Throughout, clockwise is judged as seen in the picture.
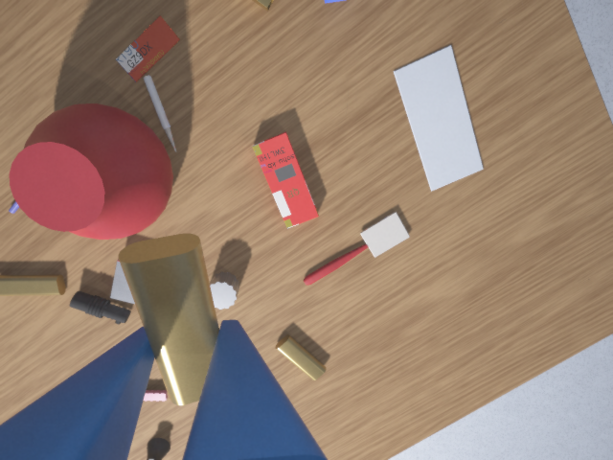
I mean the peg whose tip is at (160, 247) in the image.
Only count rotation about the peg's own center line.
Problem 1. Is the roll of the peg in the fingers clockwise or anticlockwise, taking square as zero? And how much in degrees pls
16° anticlockwise
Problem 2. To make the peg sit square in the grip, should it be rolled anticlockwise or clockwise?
clockwise
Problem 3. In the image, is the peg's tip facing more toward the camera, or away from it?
toward
